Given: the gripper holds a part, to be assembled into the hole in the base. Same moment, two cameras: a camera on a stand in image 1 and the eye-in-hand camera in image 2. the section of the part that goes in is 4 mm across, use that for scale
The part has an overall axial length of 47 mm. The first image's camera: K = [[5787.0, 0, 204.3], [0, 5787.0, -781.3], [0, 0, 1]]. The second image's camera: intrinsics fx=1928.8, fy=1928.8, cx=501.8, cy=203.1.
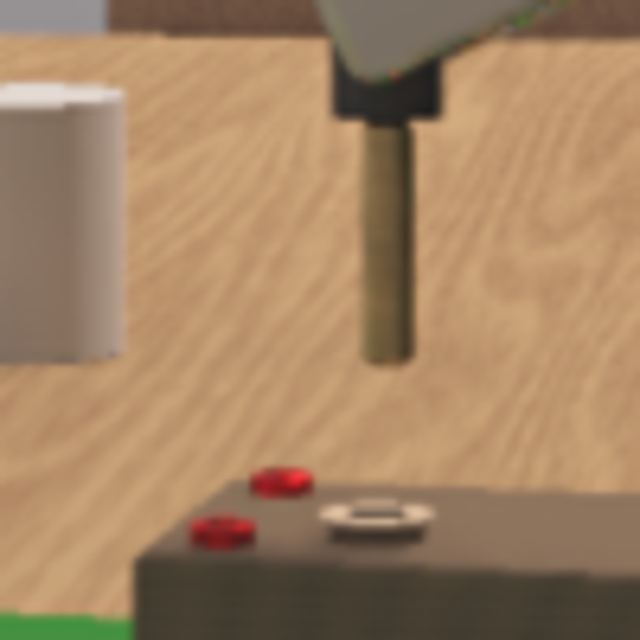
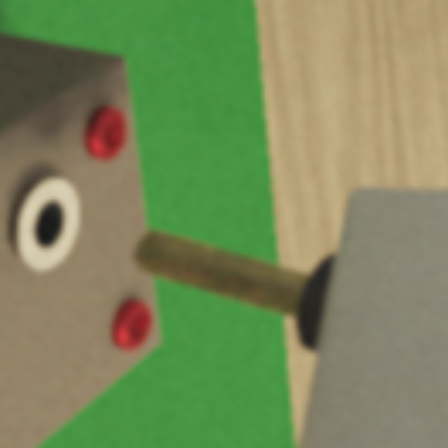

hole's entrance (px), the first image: x=377, y=514
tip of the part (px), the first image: x=387, y=365
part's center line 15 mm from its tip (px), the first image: x=387, y=159
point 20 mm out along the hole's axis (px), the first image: x=375, y=241
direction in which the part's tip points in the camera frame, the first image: [0.00, 0.99, -0.10]
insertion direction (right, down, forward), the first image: [0.00, 1.00, -0.04]
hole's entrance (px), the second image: x=49, y=224
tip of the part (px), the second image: x=143, y=249
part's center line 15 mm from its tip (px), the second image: x=291, y=293
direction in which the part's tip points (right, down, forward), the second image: [-0.90, -0.24, 0.36]
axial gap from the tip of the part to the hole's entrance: 1.1 cm
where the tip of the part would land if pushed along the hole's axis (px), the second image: x=42, y=225
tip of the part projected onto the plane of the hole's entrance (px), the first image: x=388, y=515
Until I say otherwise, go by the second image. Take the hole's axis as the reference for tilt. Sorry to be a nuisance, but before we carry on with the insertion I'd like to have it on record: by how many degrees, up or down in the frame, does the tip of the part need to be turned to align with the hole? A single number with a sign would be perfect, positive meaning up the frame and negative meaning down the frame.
-2.6°
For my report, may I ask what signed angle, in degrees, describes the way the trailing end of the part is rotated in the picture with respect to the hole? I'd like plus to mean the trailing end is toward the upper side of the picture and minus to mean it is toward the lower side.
-2.6°
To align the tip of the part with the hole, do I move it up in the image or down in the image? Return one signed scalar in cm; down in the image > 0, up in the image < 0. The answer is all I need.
0.0
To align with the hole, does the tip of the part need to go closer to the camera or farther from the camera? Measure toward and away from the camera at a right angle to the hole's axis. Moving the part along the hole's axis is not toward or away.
farther
